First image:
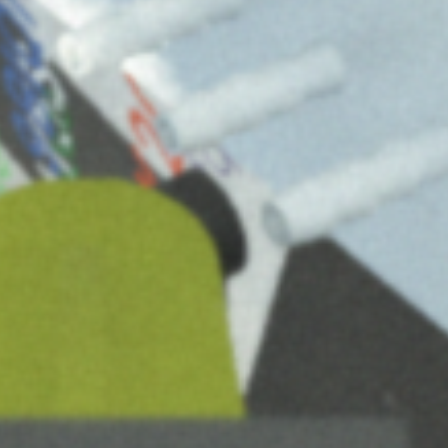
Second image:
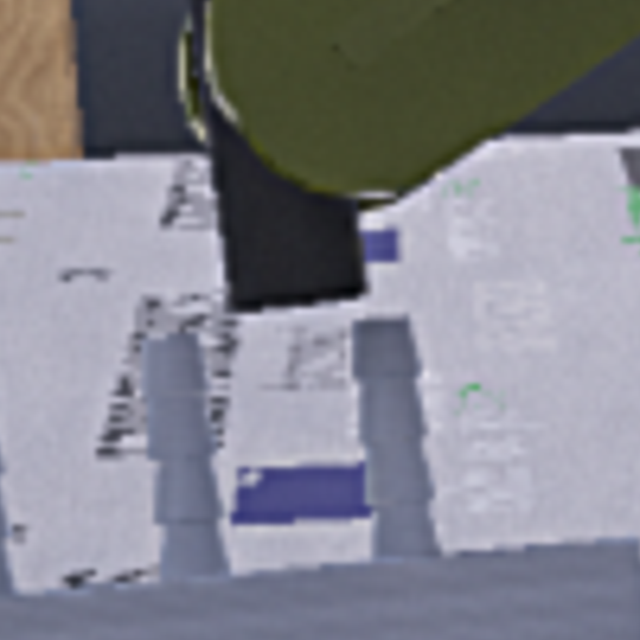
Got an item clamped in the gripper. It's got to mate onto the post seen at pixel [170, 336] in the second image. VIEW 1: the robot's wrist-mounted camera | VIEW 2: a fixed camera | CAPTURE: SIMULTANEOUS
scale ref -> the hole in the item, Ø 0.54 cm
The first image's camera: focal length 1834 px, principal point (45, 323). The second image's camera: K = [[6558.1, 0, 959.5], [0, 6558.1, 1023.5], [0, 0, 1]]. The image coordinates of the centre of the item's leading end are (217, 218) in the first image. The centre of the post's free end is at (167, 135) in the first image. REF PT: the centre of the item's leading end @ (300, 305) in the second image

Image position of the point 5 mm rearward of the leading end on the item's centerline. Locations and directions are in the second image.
(290, 231)

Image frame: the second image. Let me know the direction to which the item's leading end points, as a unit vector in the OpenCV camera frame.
[0.12, 0.98, 0.15]

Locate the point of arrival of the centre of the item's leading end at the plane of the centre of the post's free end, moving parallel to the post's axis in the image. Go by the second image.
(302, 322)

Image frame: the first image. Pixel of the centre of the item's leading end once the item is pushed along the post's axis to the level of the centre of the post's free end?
(228, 213)

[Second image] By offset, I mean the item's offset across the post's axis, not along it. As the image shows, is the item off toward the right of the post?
Yes

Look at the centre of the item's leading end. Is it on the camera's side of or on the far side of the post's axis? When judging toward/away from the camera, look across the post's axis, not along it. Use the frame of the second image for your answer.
Camera's side

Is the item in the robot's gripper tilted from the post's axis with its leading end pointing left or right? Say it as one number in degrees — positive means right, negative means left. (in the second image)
1.8

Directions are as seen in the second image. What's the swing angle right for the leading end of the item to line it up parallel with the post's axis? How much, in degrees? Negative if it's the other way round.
-1.8

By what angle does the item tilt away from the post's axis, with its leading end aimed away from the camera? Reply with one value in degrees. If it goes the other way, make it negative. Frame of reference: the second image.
6.0
